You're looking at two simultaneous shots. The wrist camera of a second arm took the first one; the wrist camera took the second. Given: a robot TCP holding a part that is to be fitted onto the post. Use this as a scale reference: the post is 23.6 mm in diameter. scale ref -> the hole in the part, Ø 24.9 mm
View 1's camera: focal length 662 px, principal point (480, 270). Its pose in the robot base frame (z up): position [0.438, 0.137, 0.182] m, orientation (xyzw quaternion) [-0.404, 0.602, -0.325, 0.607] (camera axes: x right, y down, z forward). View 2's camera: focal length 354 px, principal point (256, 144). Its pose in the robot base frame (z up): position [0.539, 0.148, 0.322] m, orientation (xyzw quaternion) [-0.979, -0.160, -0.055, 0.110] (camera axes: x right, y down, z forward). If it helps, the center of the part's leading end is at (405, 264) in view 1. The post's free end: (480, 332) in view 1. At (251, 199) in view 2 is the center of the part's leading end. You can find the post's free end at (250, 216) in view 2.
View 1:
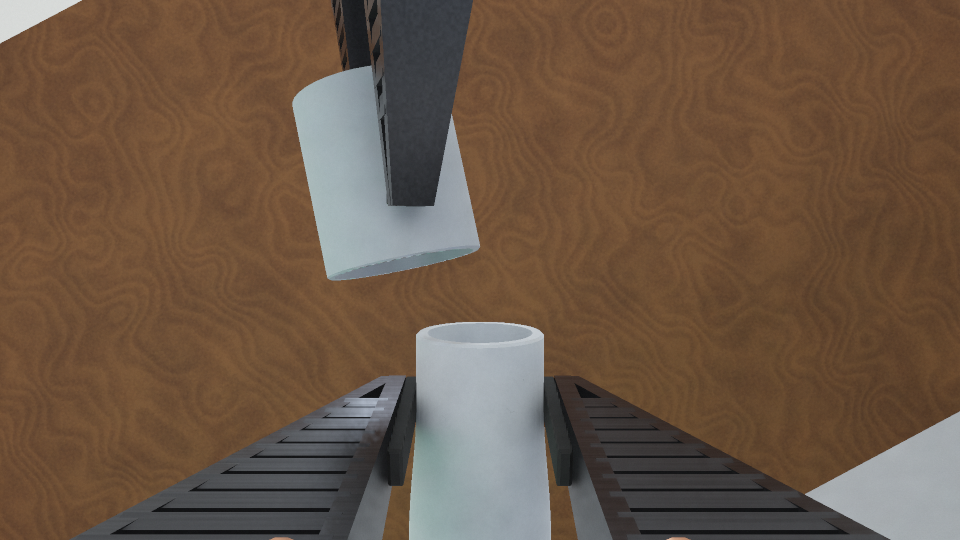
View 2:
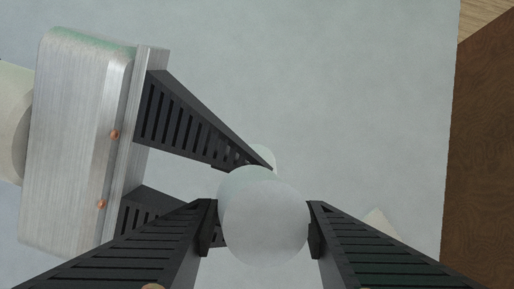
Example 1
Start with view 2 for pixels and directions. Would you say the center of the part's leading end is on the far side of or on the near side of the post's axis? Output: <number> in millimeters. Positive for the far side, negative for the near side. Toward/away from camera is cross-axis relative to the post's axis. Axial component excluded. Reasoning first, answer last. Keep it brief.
View 2: leading end at (251, 199), post at (250, 216)
View 1: leading end at (405, 264), post at (480, 332)
Let g be the gap along the axis, d the offset away from view 2's camera, and s the offset to the right in view 2
s ≈ -0.5 mm
In view 2 it looks -6.5 mm out along the axis: 0.45 g + 0.89 d = -6.5
In view 1 it looks 12.0 mm out along the axis: 0.98 g + 0.04 d + 0.18 s = 12.0
Solving: g = 12.9 mm, d = -13.8 mm
Answer: -13.8
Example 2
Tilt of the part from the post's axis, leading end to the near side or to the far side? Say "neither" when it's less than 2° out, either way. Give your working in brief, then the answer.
Leading end at (251, 199)
30 mm back along its center line: (266, 223)
If it were straight, that would be at (247, 239)
The difference has a component of 15.6 px to the near side
At about 2.93 px/mm, that's 15.6 / 2.93 = 5.3 mm
Its back end leans asin(5.3 / 30) = 10° that way, so its leading end points to the far side
Answer: far side
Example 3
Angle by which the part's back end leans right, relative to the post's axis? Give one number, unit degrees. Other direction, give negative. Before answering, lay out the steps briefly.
Leading end at (251, 199)
30 mm back along its center line: (266, 223)
If it were straight, that would be at (247, 239)
The difference has a component of 17.7 px right
At about 3.25 px/mm, that's 17.7 / 3.25 = 5.4 mm
Its back end leans asin(5.4 / 30) = 10° that way, so its leading end points left
Answer: 10
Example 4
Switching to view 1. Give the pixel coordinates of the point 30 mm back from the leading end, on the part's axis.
(371, 101)
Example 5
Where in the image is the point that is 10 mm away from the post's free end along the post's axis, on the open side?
(480, 278)
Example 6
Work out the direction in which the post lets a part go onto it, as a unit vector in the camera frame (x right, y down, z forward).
[0.00, 1.00, 0.09]
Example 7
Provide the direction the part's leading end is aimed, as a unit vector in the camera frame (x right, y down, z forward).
[0.21, 0.98, -0.05]
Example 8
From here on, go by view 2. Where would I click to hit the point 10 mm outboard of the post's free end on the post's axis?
(250, 227)
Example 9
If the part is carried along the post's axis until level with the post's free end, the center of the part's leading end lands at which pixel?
(251, 187)
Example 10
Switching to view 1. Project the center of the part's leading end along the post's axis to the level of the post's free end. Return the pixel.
(405, 335)
